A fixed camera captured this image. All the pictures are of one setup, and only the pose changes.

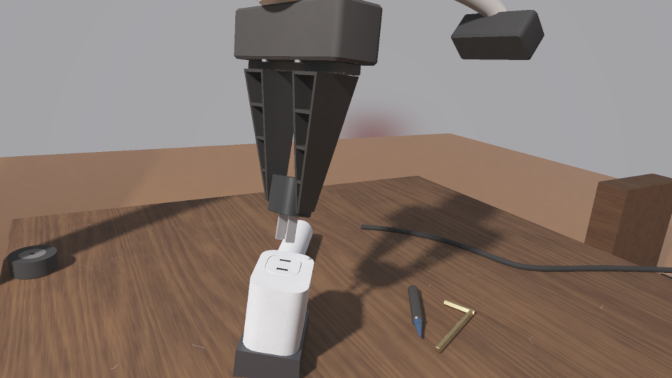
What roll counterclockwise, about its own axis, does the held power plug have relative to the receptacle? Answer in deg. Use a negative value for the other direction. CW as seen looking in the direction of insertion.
35
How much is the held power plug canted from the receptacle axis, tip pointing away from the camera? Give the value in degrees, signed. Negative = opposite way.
-16
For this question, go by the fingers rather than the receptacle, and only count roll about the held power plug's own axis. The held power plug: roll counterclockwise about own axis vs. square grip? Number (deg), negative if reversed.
-7
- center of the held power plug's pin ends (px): [284, 240]
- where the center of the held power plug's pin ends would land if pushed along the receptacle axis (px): [281, 264]
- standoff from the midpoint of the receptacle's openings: 16.7 mm

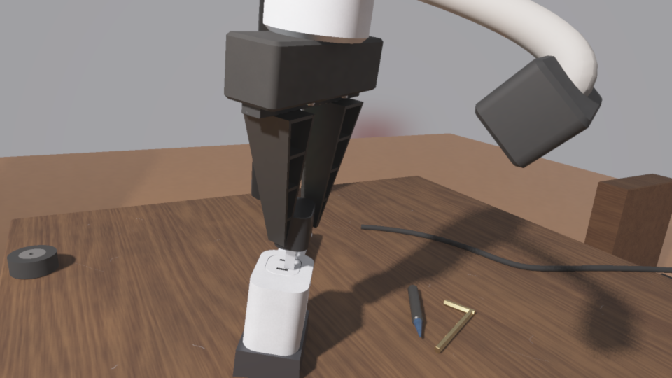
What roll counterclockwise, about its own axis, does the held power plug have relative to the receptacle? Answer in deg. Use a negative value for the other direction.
-1
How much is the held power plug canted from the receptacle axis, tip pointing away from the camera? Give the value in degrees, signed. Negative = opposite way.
6
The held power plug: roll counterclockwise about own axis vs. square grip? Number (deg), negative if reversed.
27
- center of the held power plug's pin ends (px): [290, 263]
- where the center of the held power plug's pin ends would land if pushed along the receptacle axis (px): [290, 264]
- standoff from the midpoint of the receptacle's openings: 1.3 mm

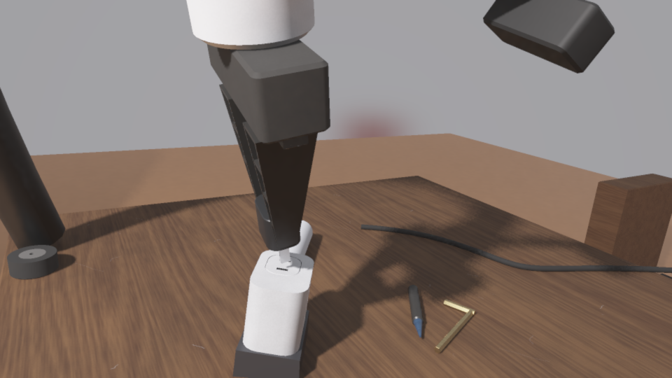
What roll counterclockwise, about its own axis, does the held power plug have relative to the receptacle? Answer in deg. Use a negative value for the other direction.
28
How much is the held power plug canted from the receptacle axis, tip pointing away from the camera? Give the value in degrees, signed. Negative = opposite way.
18
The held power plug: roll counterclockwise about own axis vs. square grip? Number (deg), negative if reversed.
0
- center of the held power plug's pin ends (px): [282, 255]
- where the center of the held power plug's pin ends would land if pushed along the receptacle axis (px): [280, 264]
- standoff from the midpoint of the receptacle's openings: 6.5 mm
